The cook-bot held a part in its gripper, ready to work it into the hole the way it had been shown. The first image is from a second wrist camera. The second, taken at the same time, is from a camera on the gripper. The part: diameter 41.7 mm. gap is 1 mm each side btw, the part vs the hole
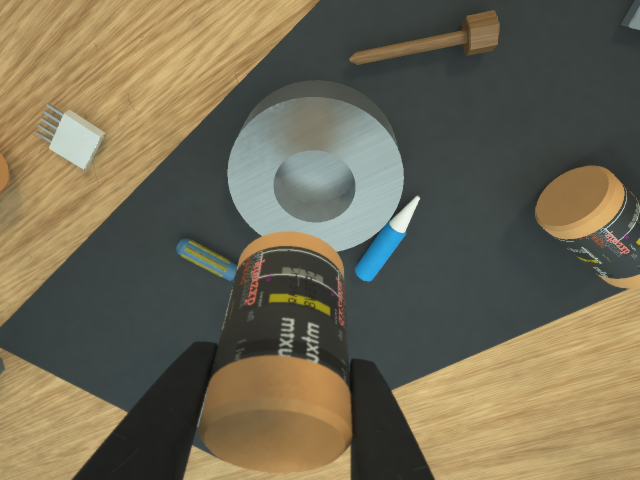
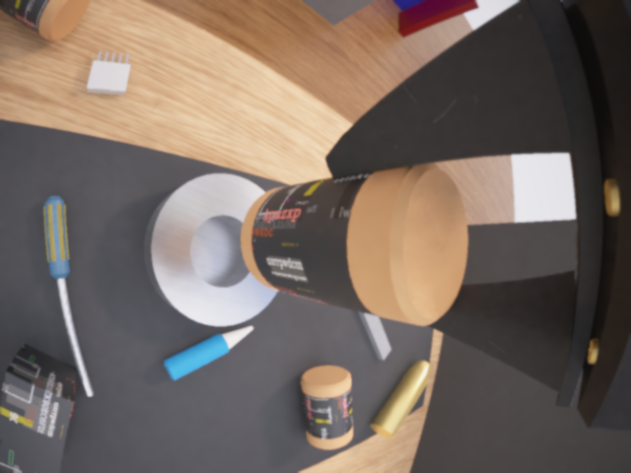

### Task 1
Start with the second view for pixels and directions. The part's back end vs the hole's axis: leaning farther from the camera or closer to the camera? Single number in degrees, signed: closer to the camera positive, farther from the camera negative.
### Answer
1
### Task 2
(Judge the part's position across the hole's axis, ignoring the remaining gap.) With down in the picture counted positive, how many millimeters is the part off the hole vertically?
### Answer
-5.0 mm
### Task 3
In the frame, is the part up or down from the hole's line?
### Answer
It's up from the line in the frame.
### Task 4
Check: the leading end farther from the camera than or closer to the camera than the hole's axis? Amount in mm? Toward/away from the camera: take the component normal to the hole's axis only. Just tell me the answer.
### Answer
closer, 3.4 mm
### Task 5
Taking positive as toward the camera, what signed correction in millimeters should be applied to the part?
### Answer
-3.4 mm
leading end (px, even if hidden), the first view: [291, 269]
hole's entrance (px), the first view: [314, 188]
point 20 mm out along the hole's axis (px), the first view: [312, 208]
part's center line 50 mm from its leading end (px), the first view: [280, 383]
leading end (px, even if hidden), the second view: [284, 239]
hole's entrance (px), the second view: [224, 251]
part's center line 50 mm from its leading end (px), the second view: [385, 242]
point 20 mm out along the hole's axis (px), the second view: [239, 251]
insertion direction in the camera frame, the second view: [-0.66, 0.03, 0.75]
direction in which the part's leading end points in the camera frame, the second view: [-0.65, -0.03, 0.76]
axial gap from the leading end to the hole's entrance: 66.0 mm
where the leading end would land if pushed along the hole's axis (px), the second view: [219, 243]
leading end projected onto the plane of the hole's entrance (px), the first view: [303, 187]
